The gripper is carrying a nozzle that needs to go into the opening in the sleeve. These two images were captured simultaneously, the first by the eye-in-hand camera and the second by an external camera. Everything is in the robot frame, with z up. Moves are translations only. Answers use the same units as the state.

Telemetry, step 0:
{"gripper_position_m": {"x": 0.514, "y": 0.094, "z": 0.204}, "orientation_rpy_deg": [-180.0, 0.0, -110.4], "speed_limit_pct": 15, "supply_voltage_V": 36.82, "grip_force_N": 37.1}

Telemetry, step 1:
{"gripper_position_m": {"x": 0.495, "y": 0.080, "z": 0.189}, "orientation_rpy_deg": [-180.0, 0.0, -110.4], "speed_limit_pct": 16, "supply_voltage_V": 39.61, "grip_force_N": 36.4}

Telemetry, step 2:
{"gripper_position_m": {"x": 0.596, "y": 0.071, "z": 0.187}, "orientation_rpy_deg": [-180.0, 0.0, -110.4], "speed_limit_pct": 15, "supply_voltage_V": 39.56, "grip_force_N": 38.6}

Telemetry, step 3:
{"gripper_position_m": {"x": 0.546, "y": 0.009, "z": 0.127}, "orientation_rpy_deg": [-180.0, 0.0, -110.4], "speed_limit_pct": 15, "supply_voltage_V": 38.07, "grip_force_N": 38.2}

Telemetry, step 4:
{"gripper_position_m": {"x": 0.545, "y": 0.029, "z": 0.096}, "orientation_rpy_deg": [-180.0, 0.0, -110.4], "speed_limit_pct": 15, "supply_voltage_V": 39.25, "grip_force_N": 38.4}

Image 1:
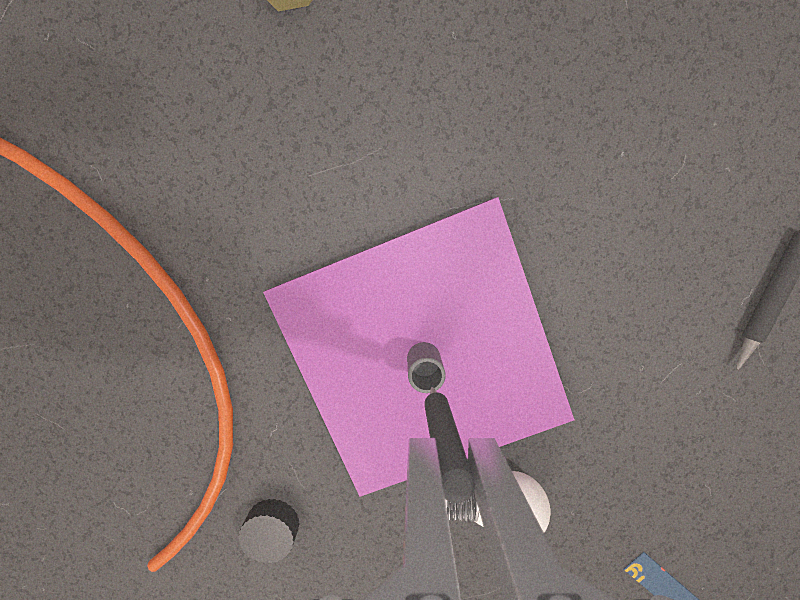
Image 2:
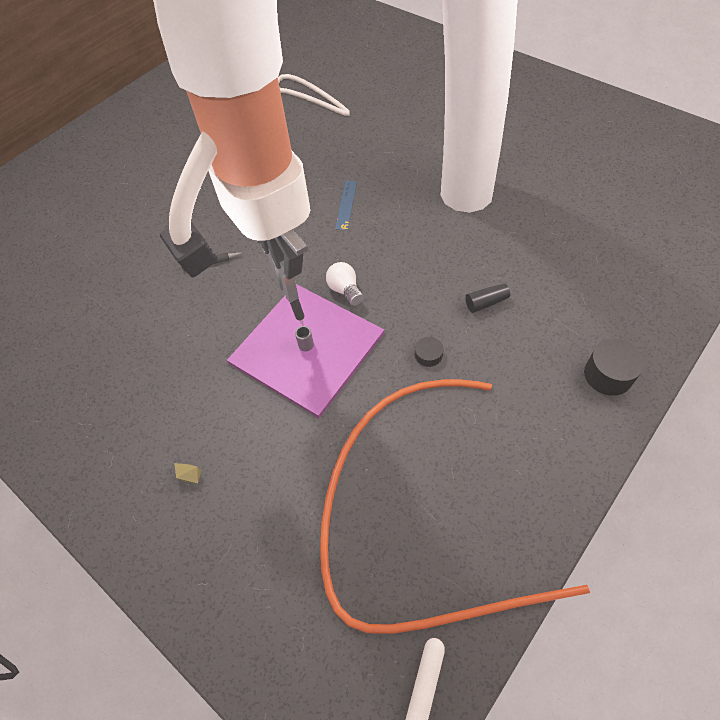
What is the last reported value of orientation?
[-180.0, 0.0, -110.4]
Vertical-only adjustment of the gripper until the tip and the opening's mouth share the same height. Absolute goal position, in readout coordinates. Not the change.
{"x": 0.545, "y": 0.029, "z": 0.089}
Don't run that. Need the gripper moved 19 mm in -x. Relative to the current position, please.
{"x": -0.019, "y": 0.000, "z": 0.000}
